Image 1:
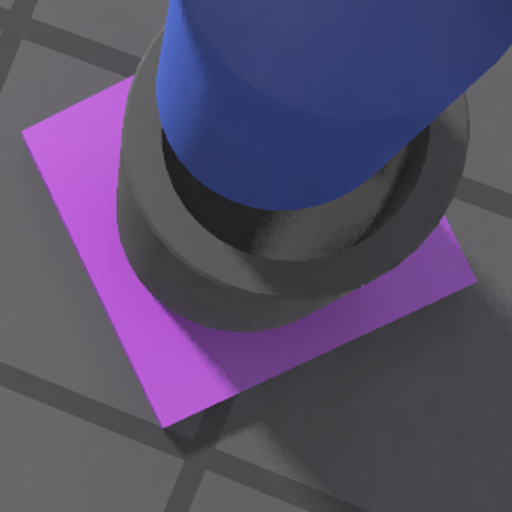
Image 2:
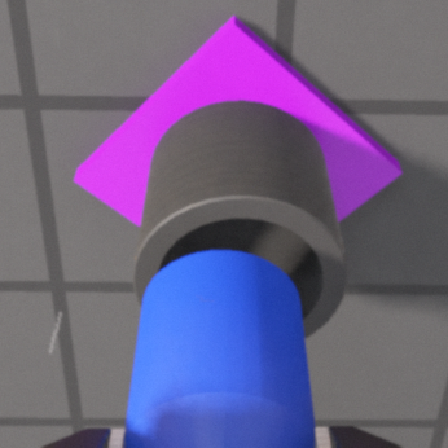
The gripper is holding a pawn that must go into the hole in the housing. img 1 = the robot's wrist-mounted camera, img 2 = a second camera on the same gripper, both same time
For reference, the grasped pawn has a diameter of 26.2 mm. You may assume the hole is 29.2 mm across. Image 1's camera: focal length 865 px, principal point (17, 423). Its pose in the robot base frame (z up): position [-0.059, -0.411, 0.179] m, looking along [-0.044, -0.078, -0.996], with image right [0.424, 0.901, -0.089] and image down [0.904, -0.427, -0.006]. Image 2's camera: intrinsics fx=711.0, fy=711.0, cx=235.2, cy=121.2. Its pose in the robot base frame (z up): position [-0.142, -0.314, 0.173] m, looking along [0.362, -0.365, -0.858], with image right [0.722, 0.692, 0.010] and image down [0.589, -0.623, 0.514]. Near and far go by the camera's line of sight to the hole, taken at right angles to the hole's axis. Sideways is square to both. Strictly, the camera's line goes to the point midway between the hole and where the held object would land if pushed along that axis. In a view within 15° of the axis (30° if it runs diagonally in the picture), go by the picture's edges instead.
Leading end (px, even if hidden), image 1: (283, 85)
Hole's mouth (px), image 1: (293, 129)
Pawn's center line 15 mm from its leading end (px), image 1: (321, 16)
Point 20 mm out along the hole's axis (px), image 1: (345, 51)
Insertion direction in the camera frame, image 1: [0.09, 0.01, 1.00]
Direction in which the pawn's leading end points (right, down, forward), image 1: [0.09, 0.01, 1.00]
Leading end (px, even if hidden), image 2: (221, 308)
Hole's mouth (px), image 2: (240, 283)
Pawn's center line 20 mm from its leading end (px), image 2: (220, 412)
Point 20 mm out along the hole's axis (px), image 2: (242, 377)
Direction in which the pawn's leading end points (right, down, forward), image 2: [-0.01, -0.51, 0.86]
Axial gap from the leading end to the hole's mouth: 7.0 mm
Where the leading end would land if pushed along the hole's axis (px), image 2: (221, 278)
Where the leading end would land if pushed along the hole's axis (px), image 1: (269, 110)
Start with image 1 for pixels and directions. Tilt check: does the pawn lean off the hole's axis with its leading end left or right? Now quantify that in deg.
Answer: 0°
